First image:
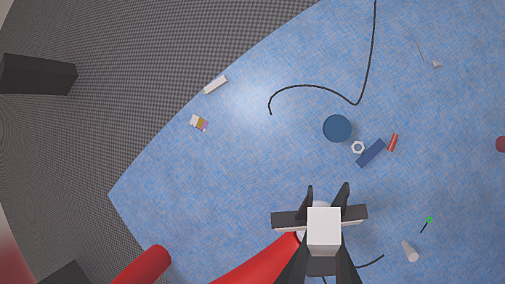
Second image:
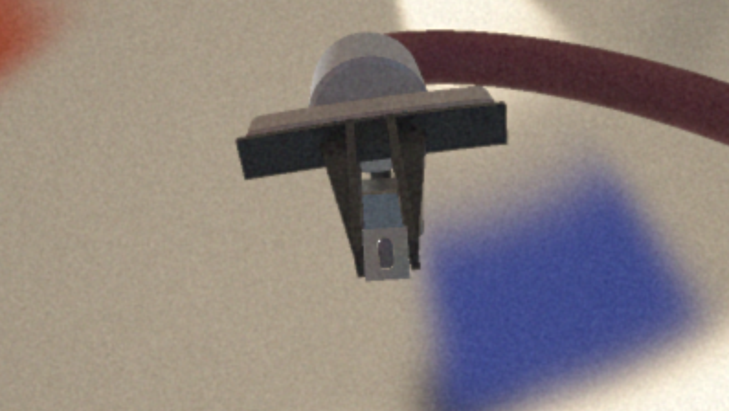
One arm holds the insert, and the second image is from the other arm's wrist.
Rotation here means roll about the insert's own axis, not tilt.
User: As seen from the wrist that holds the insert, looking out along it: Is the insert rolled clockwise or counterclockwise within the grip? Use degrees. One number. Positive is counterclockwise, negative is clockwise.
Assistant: 4
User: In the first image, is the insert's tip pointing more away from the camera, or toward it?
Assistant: away
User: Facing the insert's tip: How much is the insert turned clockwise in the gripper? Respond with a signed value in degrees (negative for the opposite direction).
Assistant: 4
